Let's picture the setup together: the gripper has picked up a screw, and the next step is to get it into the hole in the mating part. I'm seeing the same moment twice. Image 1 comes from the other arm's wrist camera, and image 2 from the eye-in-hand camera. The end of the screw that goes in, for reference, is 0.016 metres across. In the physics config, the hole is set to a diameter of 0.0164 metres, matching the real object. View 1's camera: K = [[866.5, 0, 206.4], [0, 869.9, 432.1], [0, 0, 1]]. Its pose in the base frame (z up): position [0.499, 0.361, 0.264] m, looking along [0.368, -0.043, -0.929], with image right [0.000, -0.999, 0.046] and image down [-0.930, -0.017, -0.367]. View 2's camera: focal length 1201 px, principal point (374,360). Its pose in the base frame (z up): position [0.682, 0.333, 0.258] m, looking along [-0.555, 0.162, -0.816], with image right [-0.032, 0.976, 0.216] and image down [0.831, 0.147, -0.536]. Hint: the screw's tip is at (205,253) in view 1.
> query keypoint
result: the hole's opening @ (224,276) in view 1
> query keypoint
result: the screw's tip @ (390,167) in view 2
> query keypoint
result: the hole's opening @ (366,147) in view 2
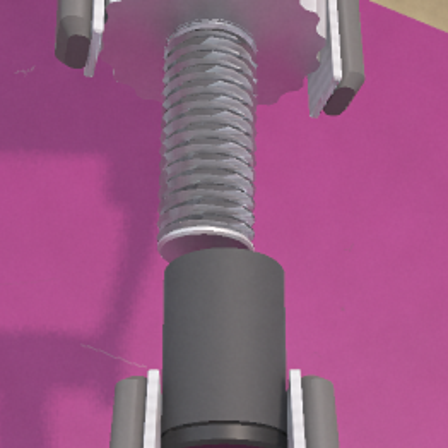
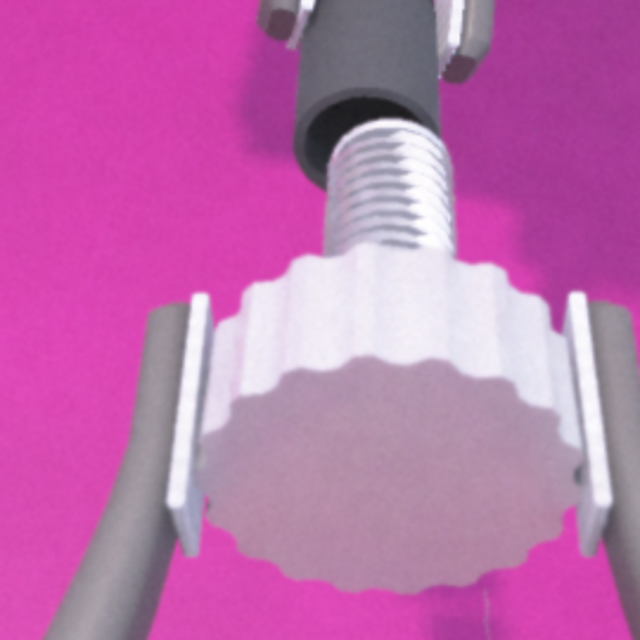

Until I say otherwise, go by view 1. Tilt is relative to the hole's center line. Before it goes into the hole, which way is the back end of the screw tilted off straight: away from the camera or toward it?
The back end is tilted 3° toward the camera.
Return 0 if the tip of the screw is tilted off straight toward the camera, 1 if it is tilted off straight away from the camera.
1
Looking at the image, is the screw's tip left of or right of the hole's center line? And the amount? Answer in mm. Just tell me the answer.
3.0 mm left
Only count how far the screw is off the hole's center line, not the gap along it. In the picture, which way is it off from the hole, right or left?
left
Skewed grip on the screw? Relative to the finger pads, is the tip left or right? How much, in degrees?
0°
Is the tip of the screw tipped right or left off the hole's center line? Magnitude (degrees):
1° left
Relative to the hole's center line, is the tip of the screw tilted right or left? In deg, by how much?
1° left
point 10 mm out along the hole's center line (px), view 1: (224,219)
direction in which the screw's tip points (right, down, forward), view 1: [-0.02, 0.98, -0.21]
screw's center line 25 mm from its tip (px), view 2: (389,303)
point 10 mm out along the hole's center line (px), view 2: (365,200)
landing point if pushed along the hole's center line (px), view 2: (390,148)
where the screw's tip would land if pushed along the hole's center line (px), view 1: (205,274)
